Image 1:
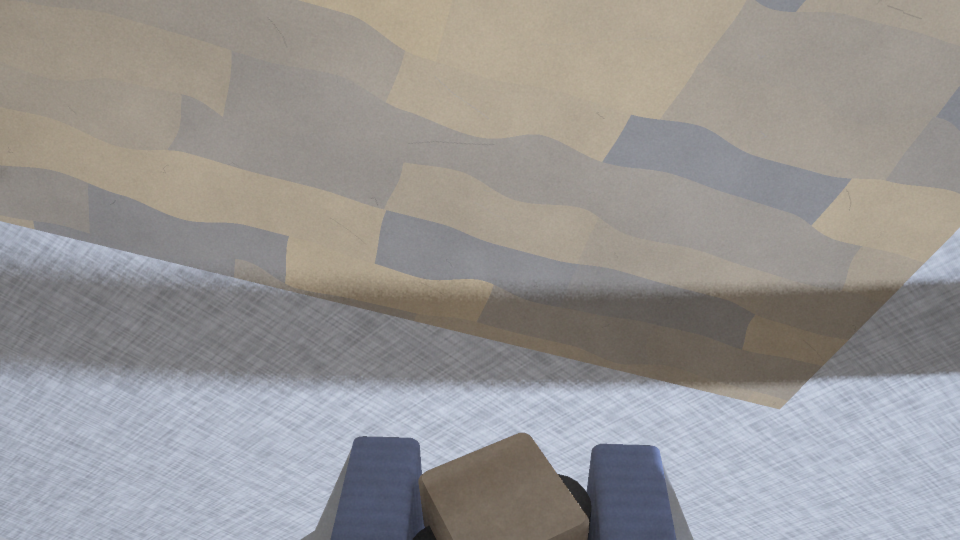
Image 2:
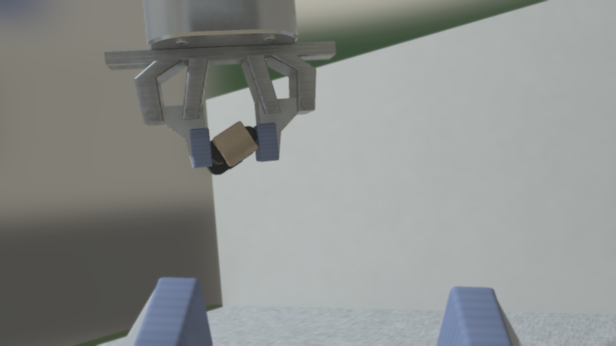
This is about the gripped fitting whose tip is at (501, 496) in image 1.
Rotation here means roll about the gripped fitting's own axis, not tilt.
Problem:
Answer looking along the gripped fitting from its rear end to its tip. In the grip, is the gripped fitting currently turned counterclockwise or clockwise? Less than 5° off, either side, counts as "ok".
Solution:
Clockwise

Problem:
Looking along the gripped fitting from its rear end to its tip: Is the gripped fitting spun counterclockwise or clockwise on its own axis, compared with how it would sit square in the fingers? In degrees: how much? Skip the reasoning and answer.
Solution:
Clockwise, 29°

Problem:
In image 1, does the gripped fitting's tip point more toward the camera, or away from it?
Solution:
Toward

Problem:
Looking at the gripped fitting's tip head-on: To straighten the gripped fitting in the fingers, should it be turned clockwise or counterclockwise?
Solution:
Clockwise

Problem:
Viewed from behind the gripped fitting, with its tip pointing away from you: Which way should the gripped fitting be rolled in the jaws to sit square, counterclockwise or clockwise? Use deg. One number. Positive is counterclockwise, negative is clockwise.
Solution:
29
